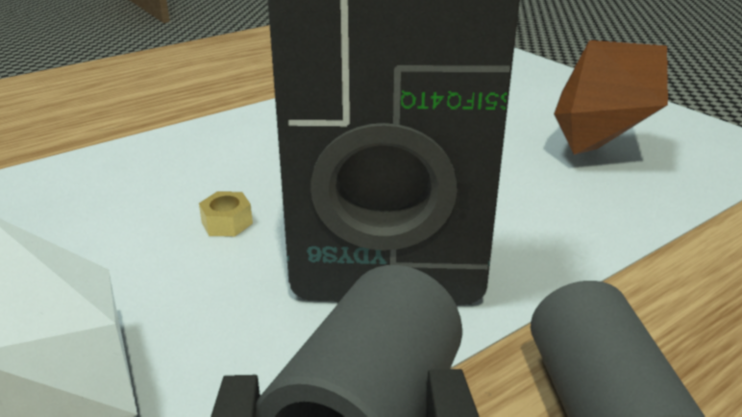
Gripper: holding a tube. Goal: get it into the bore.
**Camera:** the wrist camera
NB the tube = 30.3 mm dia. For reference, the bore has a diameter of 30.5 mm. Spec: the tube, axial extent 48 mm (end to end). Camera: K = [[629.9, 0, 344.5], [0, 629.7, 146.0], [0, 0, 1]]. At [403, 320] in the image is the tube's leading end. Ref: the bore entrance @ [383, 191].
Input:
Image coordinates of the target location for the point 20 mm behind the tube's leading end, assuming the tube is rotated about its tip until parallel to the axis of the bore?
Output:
[404, 384]

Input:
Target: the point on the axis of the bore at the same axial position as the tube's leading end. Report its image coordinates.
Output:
[381, 296]

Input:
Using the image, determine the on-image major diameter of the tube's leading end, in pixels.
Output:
123

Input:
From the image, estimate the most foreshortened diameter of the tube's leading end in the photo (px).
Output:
99

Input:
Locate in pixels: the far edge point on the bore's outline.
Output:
[383, 230]

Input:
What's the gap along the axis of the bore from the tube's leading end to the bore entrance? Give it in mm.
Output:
49.2 mm

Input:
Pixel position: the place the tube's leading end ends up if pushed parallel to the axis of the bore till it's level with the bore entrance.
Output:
[399, 211]

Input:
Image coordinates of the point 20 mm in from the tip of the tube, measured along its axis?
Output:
[375, 365]

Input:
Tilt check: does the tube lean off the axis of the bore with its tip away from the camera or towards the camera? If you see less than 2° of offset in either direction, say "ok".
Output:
Away

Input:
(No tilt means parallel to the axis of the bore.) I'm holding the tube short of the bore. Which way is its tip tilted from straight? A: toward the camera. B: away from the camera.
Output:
B

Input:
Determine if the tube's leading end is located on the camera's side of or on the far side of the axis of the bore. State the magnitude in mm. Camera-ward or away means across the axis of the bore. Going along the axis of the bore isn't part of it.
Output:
7.7 mm to the far side

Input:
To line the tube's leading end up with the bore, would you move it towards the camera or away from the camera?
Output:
Towards

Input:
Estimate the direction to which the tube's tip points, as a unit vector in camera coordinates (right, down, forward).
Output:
[0.39, -0.26, 0.88]
